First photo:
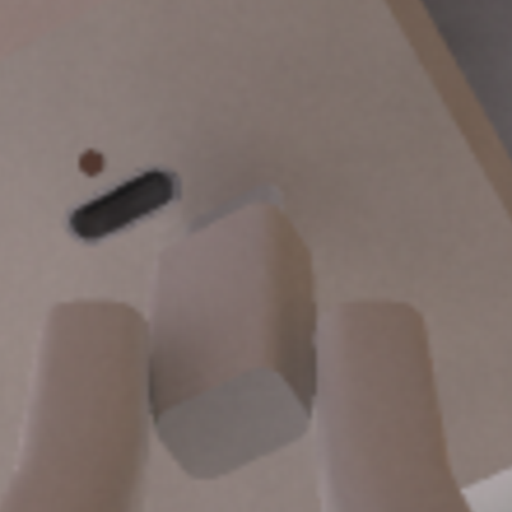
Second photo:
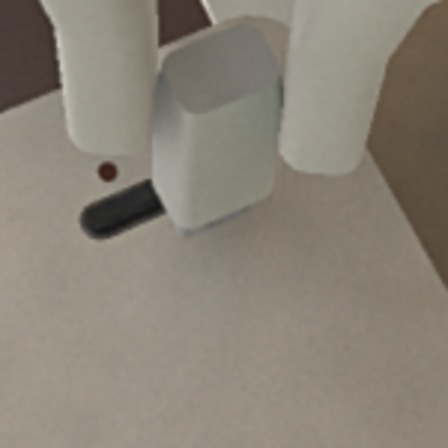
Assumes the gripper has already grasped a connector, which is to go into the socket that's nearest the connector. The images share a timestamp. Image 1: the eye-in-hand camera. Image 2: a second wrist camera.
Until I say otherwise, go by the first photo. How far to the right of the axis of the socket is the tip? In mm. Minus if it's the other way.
+8.4
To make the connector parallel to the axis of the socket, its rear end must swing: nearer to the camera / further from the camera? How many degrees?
0.3° further
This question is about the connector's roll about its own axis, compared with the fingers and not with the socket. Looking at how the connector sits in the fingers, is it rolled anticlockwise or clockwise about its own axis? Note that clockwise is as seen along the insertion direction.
anticlockwise
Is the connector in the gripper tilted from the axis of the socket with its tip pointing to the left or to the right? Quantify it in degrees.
0.2° left
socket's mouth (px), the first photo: [122, 205]
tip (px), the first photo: [232, 214]
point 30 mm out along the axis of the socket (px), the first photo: [95, 439]
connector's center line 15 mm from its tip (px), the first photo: [232, 319]
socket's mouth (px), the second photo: [127, 209]
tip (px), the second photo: [211, 215]
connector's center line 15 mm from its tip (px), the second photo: [216, 142]
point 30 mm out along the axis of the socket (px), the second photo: [116, 45]
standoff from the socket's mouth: 0.8 mm
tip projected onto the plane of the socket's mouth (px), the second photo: [210, 219]
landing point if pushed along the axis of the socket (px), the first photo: [232, 209]
